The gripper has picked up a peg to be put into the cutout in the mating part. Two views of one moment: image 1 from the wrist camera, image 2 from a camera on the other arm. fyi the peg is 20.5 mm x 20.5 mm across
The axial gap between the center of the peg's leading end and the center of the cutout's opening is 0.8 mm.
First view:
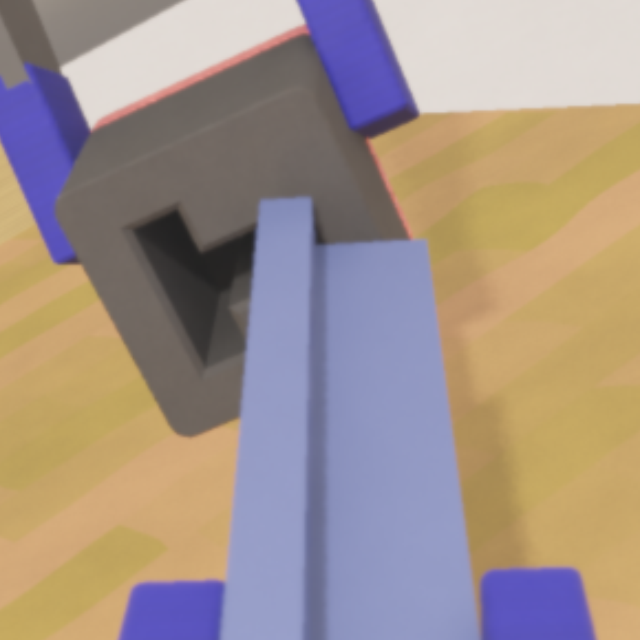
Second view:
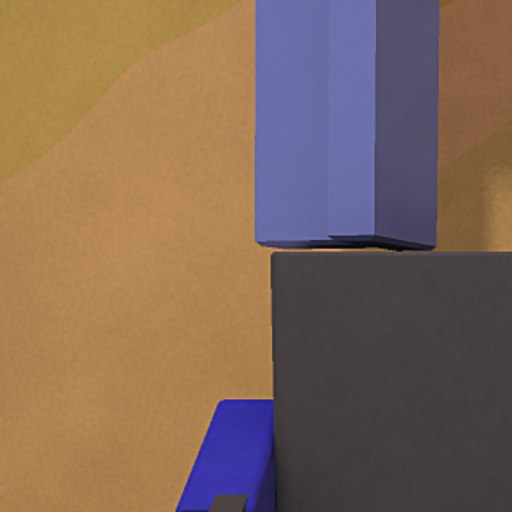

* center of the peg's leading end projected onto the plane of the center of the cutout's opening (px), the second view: (336, 252)
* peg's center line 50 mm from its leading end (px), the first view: (352, 448)
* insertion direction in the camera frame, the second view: [0.00, 0.99, 0.13]
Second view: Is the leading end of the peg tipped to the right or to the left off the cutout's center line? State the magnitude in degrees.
left, 1°
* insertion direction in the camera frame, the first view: [-0.02, -0.46, 0.89]
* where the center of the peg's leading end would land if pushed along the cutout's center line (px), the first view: (347, 268)
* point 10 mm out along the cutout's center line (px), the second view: (429, 174)
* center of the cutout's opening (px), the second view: (430, 252)
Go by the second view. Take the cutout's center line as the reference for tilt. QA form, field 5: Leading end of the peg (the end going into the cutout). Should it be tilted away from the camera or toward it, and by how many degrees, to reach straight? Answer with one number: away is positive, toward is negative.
3°
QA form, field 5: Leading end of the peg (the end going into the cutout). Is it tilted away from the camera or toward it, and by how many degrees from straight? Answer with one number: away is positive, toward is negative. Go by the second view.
-3°
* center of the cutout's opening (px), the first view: (240, 271)
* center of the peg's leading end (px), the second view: (336, 246)
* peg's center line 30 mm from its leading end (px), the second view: (338, 17)
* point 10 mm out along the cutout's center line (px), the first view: (236, 296)
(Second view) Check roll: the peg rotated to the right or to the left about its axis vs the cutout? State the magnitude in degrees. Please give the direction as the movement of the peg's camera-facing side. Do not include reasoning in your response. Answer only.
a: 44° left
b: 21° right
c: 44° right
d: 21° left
d
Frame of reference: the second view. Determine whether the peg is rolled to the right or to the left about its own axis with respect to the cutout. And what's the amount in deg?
left, 21°
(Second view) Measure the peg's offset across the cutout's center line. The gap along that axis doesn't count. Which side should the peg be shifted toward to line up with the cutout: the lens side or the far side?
the lens side
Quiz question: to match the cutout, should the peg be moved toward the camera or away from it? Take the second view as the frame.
Toward it
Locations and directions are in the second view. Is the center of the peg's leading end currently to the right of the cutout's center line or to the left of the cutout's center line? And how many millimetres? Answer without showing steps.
left, 12 mm
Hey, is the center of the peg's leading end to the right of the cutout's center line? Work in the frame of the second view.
no
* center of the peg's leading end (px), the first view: (347, 270)
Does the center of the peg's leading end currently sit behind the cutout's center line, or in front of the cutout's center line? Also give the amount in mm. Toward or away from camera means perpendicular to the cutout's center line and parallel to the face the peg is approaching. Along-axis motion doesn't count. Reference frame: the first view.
in front, 2 mm
